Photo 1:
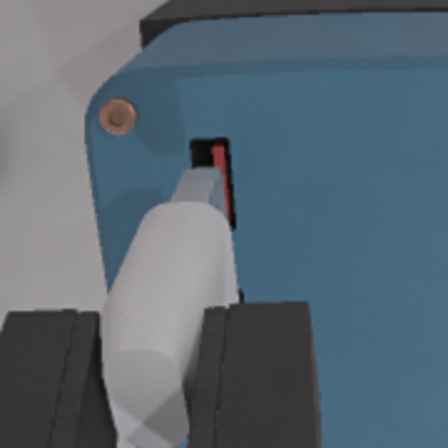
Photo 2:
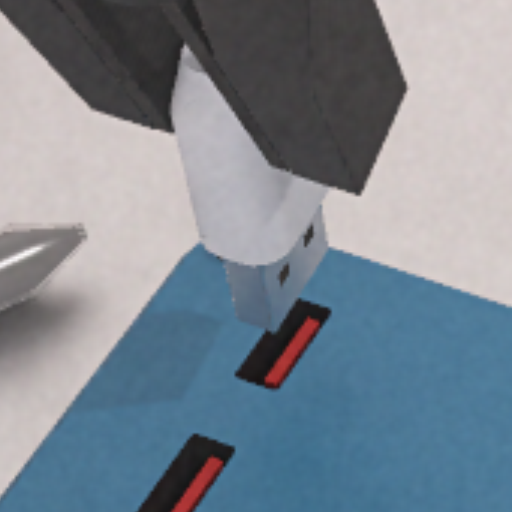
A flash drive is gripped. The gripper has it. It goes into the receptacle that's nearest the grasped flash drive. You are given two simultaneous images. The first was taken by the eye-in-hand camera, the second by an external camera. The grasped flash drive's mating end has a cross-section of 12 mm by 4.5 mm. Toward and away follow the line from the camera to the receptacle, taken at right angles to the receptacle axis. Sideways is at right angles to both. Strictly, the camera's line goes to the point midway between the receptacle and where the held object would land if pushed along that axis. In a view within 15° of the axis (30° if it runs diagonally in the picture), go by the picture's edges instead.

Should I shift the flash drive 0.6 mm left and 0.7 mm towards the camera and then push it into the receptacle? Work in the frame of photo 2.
Not yet. That move goes the wrong way. Tilt the flash drive's rear end 2.9 degrees right and 4.9 degrees away from the camera, pivoting on its tip. Shift the flash drive 0.6 mm left and 0.7 mm away from the camera. Then slide it straight in.
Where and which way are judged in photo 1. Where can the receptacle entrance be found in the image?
[213, 185]
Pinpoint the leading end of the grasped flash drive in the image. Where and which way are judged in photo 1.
[208, 213]
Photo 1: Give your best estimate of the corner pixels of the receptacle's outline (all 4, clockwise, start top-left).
[188, 138], [229, 136], [237, 230], [198, 232]
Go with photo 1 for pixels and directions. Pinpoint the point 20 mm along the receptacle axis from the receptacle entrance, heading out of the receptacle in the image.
[182, 246]
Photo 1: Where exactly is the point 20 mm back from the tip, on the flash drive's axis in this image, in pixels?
[177, 303]
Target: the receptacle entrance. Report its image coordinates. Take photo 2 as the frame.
[284, 342]
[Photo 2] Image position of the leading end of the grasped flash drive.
[283, 284]
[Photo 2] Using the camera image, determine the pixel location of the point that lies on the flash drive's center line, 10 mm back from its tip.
[270, 220]
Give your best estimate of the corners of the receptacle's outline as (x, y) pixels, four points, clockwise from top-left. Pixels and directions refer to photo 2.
[290, 295], [334, 309], [277, 392], [232, 376]
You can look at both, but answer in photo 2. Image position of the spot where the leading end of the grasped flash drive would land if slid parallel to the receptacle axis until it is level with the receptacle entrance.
[290, 347]
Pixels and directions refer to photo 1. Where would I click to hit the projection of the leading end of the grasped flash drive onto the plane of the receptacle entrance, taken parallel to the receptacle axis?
[220, 187]
